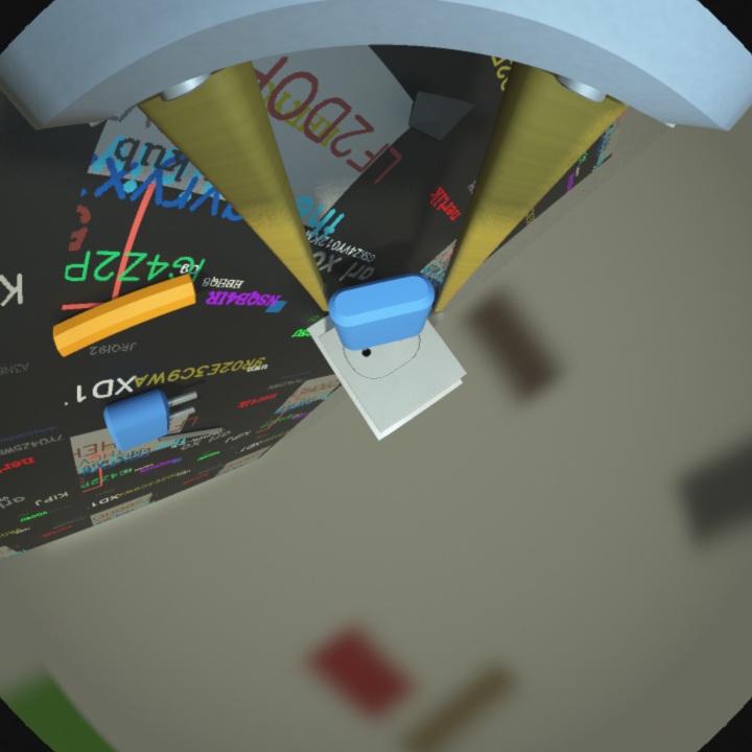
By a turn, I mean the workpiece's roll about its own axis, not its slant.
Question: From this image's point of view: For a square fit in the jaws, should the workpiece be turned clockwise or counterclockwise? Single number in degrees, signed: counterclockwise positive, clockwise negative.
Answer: -14.8
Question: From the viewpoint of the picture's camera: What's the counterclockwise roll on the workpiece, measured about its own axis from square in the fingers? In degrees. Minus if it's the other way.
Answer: 14.8
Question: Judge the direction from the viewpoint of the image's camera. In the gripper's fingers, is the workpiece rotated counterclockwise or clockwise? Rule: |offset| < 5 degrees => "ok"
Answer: counterclockwise
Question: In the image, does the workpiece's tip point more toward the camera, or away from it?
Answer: away
